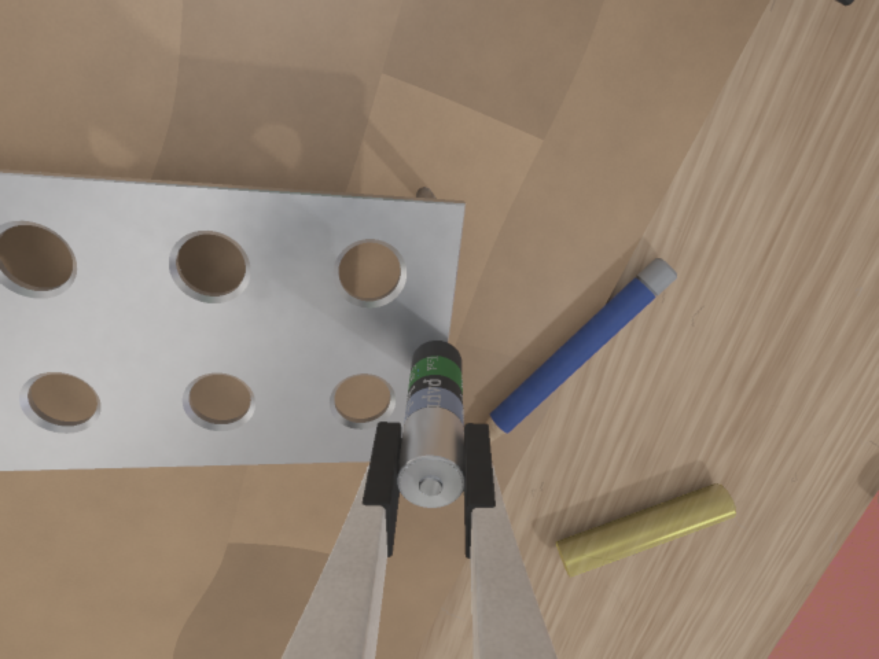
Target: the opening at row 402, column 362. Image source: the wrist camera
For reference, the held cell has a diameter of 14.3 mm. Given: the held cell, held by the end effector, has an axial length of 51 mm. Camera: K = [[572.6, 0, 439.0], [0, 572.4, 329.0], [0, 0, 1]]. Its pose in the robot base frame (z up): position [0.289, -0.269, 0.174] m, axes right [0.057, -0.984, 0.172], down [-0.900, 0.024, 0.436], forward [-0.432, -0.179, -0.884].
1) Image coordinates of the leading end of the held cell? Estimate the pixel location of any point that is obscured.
(436, 361)
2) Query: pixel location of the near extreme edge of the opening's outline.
(356, 378)
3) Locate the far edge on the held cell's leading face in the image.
(440, 382)
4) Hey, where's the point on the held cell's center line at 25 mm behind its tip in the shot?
(434, 413)
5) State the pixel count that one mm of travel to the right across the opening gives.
3.5
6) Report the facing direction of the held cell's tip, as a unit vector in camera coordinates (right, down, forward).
[0.02, -0.46, 0.89]
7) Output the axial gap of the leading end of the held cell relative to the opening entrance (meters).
0.001 m
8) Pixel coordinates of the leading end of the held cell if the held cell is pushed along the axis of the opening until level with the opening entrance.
(436, 359)
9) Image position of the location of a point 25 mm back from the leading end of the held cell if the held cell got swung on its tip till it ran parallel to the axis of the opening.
(453, 410)
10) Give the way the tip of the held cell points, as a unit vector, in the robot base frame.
[0.03, -0.19, -0.98]
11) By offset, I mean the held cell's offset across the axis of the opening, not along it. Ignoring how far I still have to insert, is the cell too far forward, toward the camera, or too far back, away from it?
It's too far forward.
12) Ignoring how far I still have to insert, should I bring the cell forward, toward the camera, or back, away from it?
I should bring it back.
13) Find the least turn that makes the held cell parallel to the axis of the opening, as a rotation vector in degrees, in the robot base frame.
[11, 2, 0]
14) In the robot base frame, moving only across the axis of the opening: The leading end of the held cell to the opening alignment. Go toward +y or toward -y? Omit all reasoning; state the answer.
+y
